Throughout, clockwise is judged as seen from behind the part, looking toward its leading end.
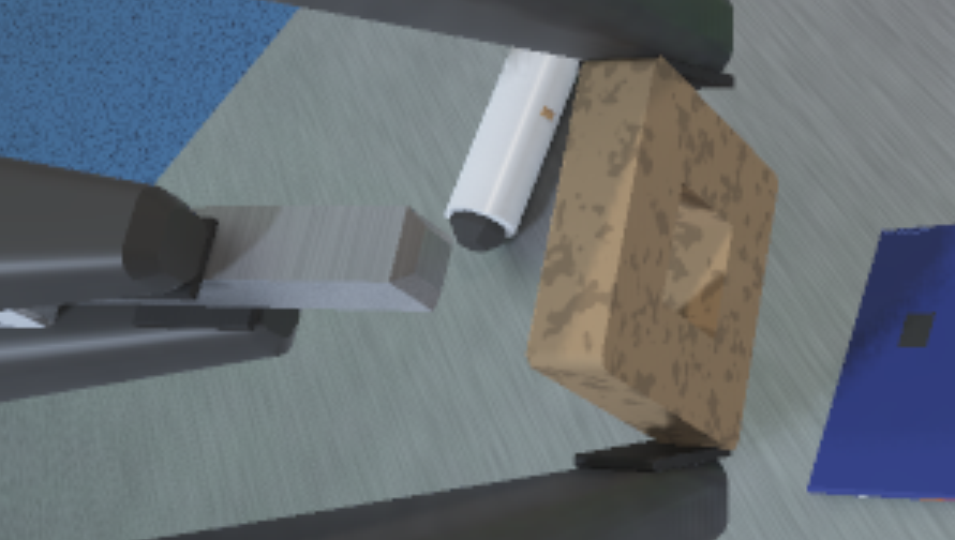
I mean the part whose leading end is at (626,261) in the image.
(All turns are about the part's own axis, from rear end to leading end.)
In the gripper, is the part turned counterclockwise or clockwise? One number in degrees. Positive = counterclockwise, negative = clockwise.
-20
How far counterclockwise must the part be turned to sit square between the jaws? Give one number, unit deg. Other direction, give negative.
20
